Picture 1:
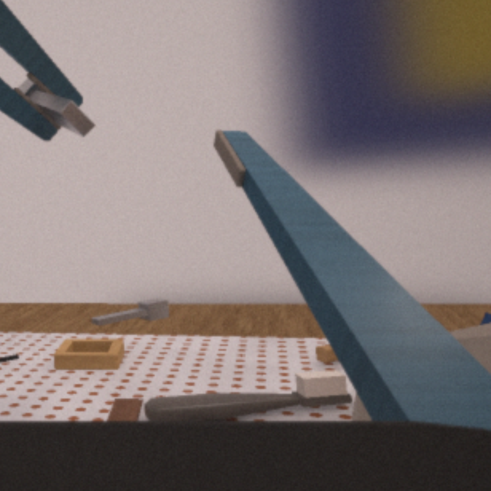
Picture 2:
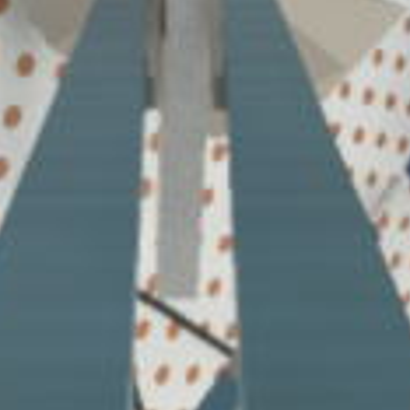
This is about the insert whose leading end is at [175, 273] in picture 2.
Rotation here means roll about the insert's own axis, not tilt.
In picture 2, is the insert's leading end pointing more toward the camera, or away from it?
away
